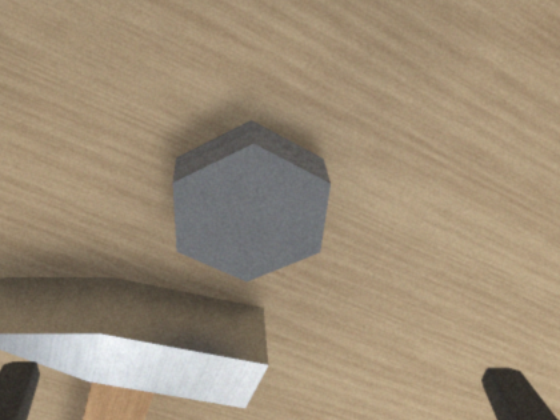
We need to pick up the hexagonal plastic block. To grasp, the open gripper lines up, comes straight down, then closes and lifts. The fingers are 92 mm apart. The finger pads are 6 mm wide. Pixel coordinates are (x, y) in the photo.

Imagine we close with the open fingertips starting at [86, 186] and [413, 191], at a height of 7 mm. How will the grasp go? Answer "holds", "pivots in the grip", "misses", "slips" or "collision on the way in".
holds
